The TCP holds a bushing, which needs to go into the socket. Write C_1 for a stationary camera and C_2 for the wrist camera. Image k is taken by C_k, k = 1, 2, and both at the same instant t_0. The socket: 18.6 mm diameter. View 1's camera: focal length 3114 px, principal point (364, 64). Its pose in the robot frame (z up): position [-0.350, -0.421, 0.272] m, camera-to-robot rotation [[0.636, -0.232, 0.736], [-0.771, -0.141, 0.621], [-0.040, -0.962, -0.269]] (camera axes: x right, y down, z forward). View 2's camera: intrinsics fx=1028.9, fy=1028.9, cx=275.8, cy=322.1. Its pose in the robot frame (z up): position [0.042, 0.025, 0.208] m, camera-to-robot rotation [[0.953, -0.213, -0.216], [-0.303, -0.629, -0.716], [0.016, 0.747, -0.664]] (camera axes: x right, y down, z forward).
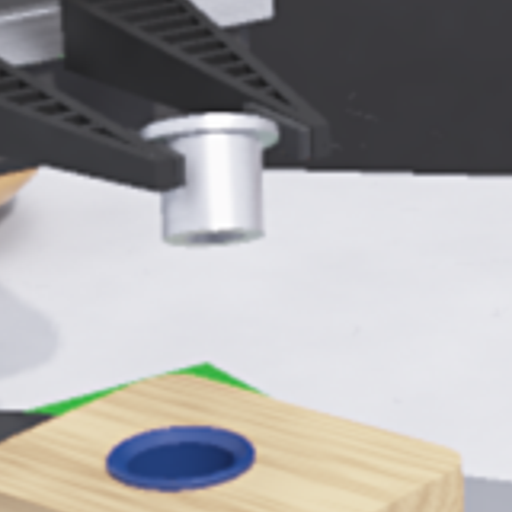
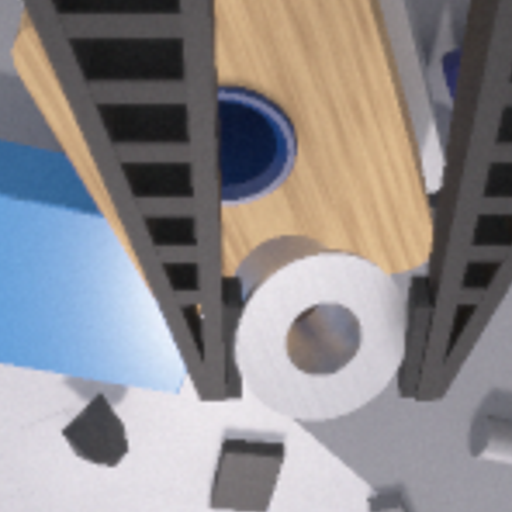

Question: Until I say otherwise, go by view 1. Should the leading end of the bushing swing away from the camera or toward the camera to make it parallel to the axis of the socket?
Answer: away
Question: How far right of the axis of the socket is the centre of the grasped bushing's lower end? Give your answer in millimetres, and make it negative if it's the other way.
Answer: 7.8
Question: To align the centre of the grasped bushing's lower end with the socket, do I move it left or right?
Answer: left
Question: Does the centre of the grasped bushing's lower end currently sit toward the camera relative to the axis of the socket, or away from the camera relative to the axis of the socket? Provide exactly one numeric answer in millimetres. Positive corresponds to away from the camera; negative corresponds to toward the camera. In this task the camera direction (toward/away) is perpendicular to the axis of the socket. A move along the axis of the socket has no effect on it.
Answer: 7.1
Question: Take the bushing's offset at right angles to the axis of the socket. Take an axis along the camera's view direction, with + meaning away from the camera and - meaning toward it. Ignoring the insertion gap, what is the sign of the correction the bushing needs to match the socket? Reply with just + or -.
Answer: -
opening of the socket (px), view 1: (180, 452)
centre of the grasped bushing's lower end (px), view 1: (214, 237)
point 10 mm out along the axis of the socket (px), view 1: (177, 397)
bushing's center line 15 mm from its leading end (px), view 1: (208, 150)
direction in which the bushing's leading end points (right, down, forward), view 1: [0.07, 0.97, -0.23]
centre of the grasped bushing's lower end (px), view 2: (288, 291)
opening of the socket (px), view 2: (223, 152)
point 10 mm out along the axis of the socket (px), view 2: (222, 190)
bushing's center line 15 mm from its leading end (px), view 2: (316, 329)
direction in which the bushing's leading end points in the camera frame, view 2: [-0.25, -0.37, 0.90]
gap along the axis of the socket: 35.5 mm
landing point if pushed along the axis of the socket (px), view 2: (283, 139)
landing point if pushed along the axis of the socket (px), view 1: (225, 433)
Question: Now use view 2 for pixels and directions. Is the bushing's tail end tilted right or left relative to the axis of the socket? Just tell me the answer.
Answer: right
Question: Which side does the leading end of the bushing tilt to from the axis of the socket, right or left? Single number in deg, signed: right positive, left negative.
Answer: -13
